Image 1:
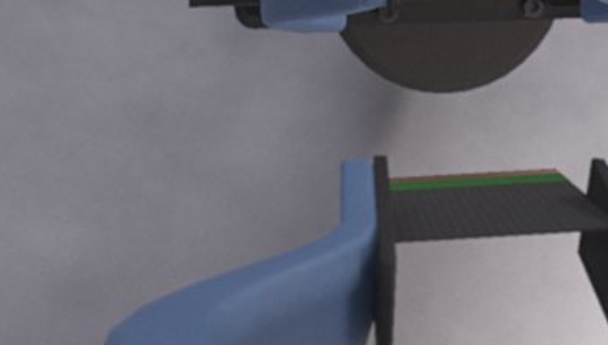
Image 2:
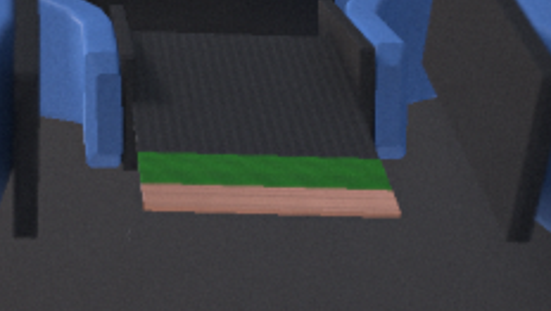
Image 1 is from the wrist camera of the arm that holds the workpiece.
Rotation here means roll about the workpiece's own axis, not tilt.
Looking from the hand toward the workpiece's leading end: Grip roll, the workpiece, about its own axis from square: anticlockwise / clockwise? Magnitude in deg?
4° anticlockwise
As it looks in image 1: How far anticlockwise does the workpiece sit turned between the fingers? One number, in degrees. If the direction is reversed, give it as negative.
4
